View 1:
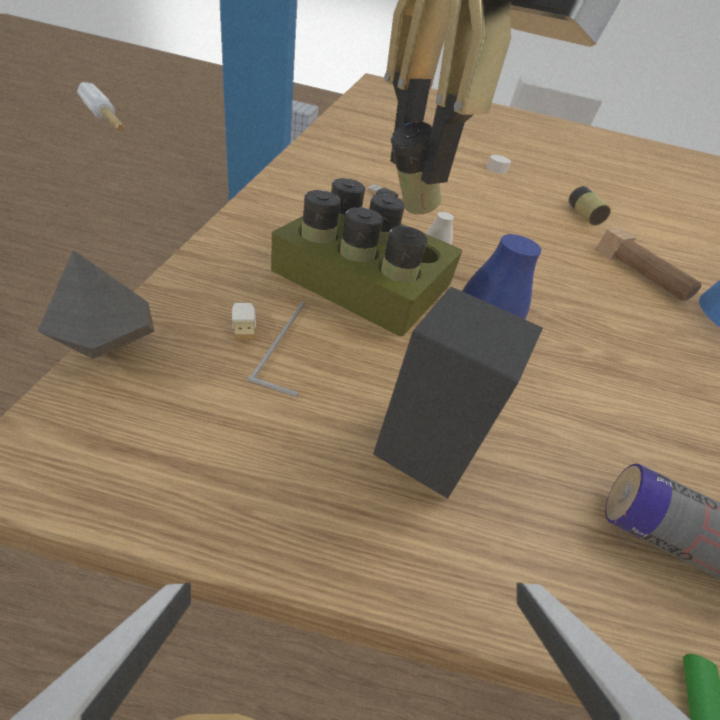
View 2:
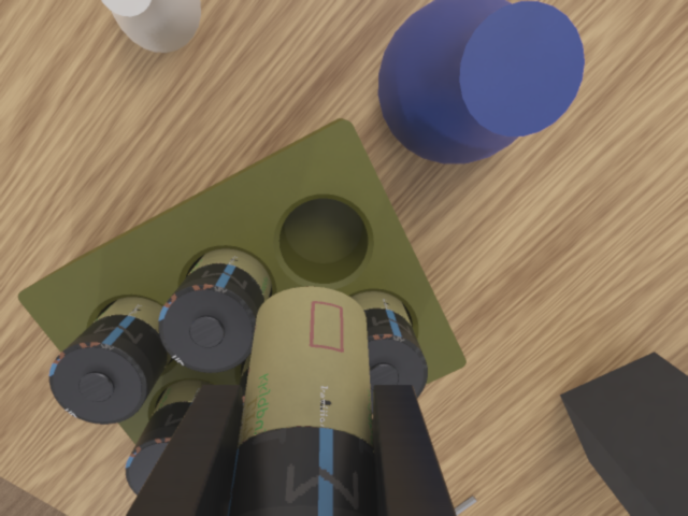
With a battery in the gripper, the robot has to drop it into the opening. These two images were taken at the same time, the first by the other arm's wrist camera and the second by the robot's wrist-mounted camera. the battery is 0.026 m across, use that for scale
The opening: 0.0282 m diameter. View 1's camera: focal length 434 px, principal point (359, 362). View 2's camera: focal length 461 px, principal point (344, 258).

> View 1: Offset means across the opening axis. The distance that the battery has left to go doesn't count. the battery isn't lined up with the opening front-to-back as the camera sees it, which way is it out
forward, toward the camera

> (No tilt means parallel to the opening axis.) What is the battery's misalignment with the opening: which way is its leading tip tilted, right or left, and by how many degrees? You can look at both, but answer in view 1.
Right, 20 degrees

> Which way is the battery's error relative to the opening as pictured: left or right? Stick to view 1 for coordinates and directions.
Left

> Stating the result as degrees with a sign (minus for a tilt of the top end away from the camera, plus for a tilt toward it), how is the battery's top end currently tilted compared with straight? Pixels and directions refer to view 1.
+19°

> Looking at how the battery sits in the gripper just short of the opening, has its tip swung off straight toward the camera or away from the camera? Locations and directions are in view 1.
Its tip has swung 19° away from the camera.
